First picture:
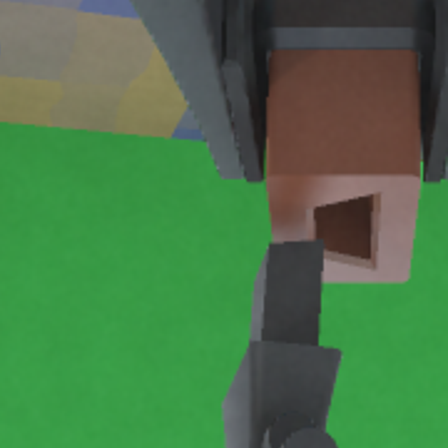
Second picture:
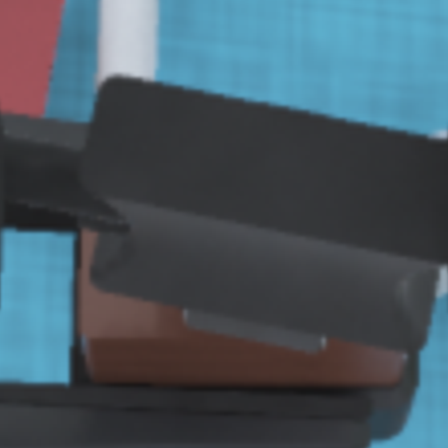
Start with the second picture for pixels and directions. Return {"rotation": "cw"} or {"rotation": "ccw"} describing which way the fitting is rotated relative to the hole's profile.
{"rotation": "cw"}
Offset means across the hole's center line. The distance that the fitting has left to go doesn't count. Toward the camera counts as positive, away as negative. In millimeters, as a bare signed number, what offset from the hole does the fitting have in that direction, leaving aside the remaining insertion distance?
5
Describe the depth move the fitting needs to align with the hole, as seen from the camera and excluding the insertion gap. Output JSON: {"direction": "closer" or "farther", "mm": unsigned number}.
{"direction": "farther", "mm": 5}
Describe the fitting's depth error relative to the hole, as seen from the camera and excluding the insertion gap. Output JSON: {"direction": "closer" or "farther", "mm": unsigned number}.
{"direction": "closer", "mm": 5}
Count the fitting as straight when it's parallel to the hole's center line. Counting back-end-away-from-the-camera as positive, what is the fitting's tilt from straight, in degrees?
-2 degrees
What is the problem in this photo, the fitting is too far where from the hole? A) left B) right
B
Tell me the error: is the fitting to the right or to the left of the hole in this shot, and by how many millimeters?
To the right, 1 millimeter
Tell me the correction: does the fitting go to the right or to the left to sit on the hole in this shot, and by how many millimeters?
To the left, 1 millimeter
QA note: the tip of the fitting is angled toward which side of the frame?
Left
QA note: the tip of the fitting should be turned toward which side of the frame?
Right
